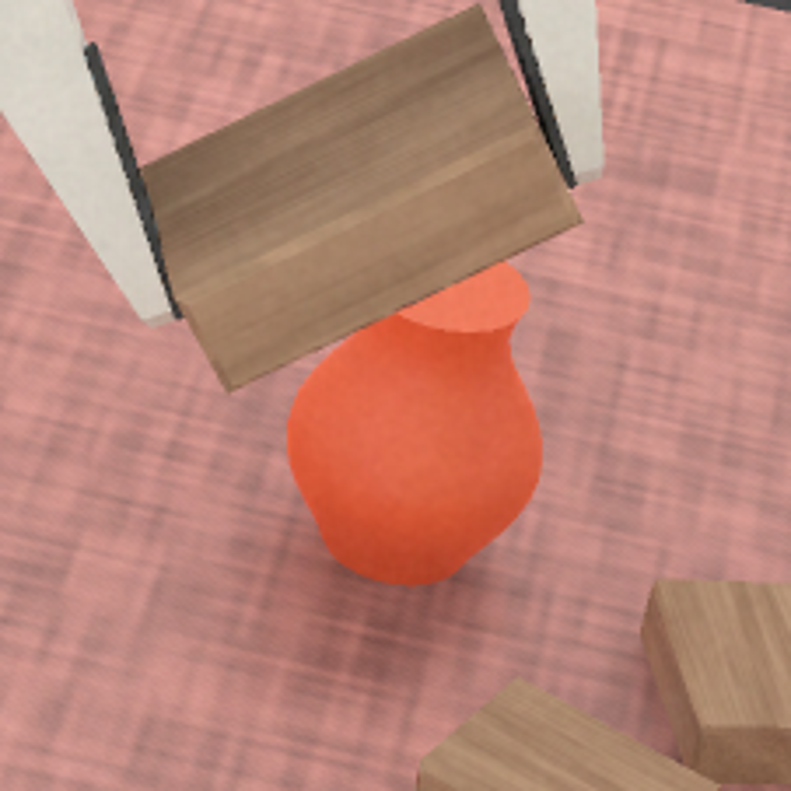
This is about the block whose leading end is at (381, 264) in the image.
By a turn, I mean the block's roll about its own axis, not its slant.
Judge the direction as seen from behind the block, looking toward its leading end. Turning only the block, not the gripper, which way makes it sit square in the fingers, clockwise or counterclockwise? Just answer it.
counterclockwise
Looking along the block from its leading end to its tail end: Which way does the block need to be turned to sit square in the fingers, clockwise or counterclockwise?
clockwise
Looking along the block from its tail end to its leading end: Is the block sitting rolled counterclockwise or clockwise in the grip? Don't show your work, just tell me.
clockwise
